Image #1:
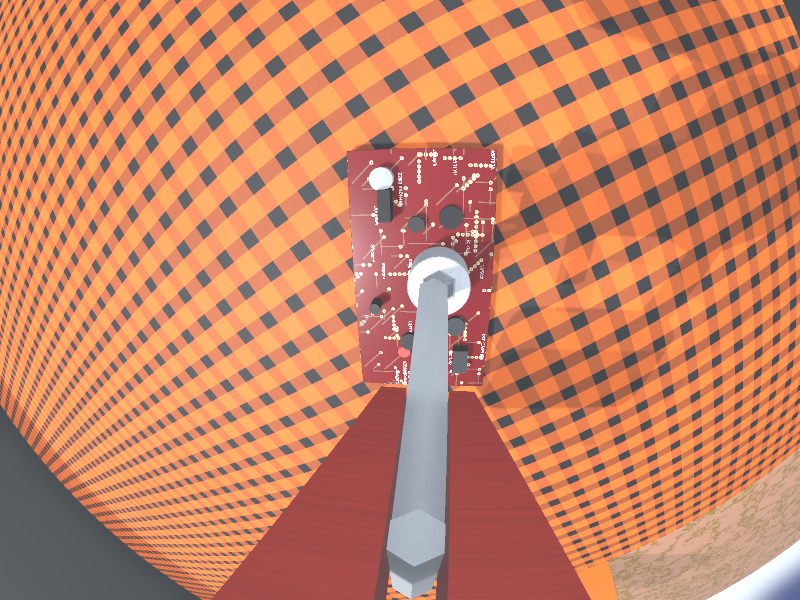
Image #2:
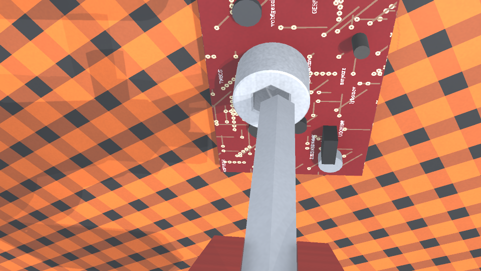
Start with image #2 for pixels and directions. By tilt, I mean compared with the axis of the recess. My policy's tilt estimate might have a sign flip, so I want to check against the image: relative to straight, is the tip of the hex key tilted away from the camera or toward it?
The tip is tilted away from the camera.
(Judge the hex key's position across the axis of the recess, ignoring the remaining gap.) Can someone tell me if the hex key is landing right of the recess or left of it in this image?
It's landing right of it.
